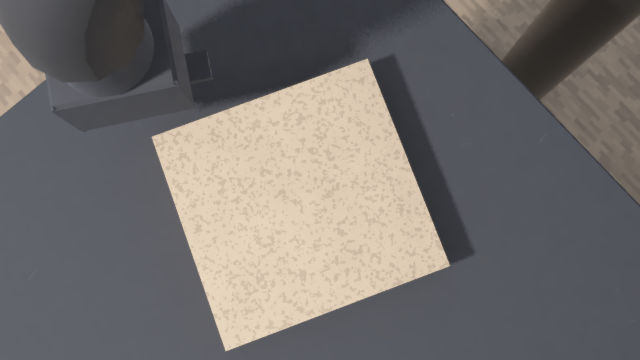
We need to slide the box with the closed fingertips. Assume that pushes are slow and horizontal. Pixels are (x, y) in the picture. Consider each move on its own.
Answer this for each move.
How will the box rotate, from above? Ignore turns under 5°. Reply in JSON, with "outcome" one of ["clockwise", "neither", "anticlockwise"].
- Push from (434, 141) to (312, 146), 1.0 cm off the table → {"outcome": "anticlockwise"}
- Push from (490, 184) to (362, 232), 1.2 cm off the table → {"outcome": "clockwise"}
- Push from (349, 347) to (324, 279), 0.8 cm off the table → {"outcome": "neither"}
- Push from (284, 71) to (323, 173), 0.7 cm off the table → {"outcome": "clockwise"}
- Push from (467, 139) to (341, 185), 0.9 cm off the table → {"outcome": "neither"}
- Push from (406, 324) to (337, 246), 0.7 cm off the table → {"outcome": "neither"}
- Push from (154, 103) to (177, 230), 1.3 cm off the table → {"outcome": "anticlockwise"}
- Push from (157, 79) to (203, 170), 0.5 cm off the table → {"outcome": "anticlockwise"}
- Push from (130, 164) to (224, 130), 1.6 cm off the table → {"outcome": "clockwise"}
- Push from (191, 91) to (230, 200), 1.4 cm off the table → {"outcome": "anticlockwise"}
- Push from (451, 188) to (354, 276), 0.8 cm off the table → {"outcome": "clockwise"}
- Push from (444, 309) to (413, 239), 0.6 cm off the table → {"outcome": "anticlockwise"}
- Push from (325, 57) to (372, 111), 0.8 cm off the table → {"outcome": "clockwise"}
